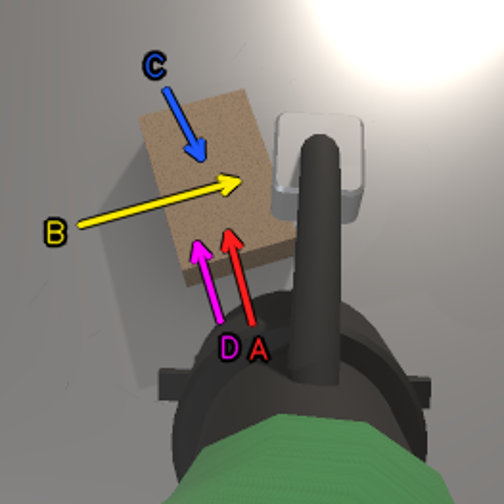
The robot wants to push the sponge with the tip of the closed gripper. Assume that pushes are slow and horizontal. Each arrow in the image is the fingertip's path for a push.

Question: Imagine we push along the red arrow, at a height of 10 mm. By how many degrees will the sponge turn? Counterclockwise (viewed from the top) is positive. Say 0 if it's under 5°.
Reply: 0
